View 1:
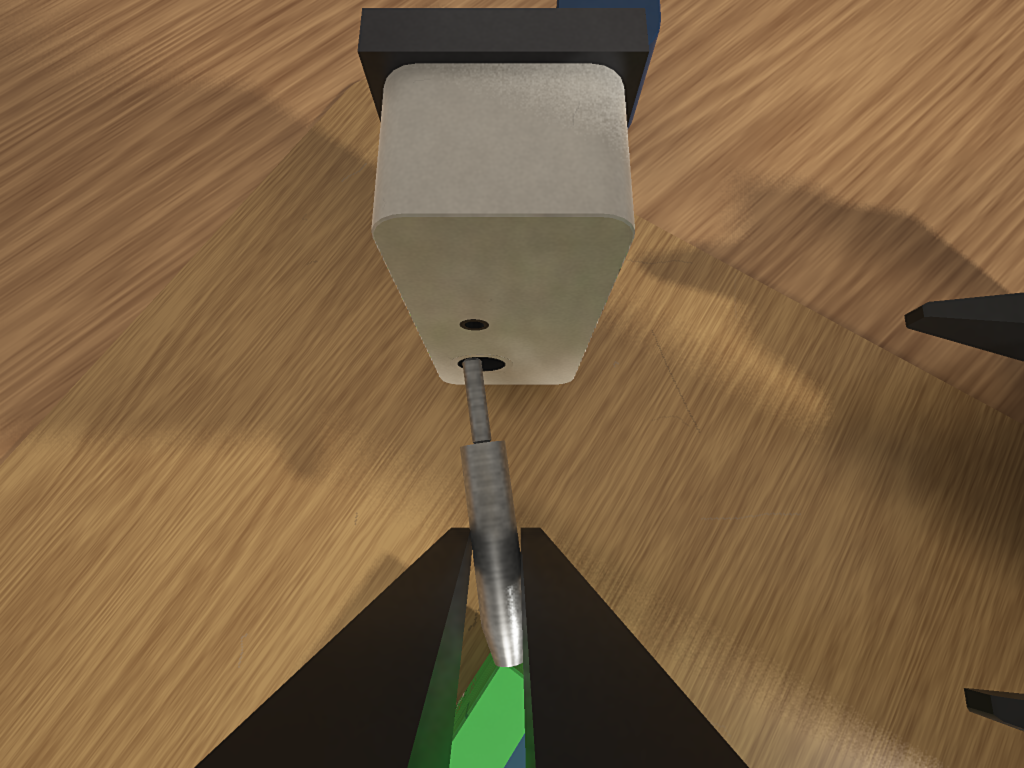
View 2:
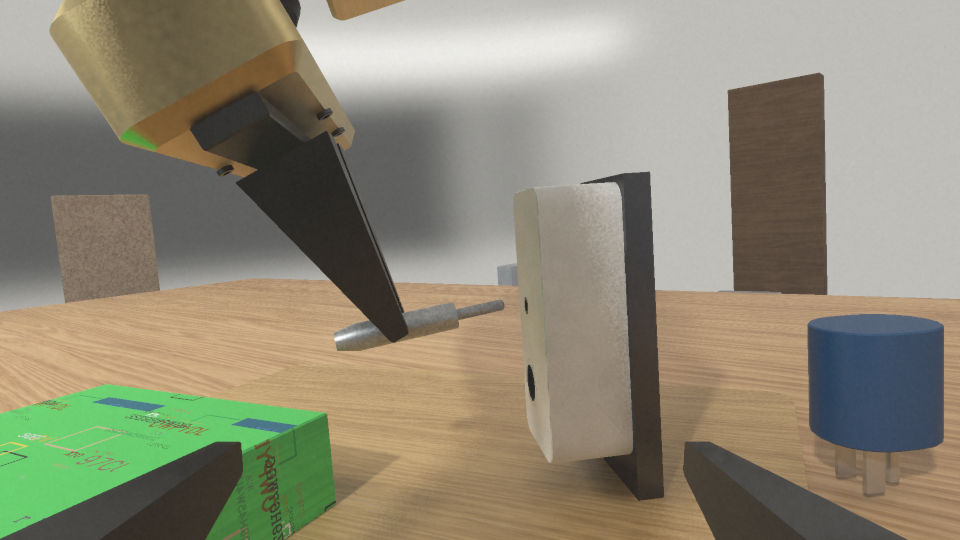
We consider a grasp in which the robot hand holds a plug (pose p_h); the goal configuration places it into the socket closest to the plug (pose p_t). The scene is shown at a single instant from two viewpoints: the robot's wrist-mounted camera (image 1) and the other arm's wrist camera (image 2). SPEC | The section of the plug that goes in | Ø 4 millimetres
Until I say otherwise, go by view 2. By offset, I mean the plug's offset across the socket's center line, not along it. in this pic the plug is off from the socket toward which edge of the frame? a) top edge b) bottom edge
a

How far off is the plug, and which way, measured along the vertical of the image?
1.2 mm toward the top

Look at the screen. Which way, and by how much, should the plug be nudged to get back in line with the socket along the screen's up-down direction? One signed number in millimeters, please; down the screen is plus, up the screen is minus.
+1.2 mm

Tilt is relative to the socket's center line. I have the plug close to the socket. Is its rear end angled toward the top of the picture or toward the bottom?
Bottom

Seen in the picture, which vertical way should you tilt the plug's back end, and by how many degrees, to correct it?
Up, 7°

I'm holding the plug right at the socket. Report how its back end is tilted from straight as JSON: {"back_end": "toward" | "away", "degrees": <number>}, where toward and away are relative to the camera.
{"back_end": "toward", "degrees": 7}

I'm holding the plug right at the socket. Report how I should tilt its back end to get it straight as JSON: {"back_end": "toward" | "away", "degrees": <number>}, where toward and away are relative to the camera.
{"back_end": "away", "degrees": 7}
